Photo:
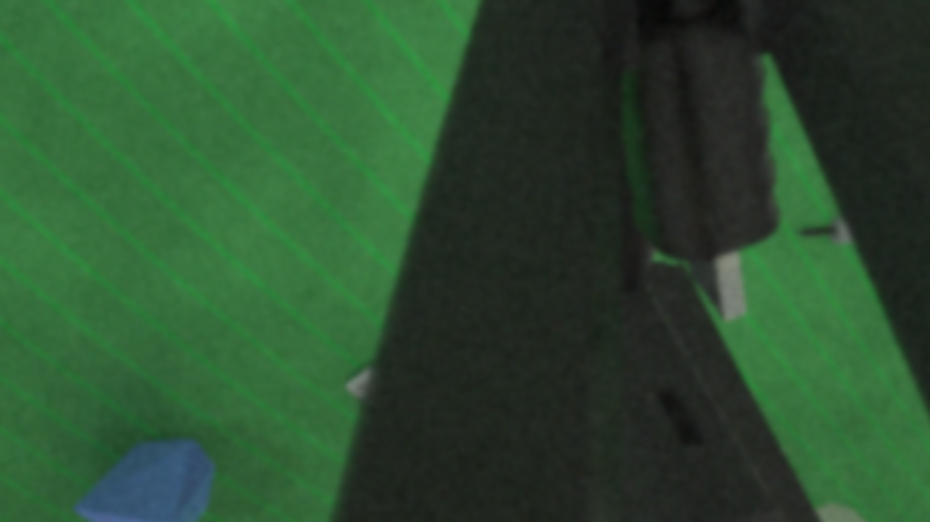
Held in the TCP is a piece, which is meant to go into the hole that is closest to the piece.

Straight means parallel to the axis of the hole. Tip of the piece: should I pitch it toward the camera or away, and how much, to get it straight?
Toward, 5.4°
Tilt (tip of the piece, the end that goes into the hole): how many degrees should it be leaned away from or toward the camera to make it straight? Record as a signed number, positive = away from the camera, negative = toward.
-5.4°
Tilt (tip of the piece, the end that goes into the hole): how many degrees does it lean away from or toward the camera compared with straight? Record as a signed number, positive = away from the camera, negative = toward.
5.4°
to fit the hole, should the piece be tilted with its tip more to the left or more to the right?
left
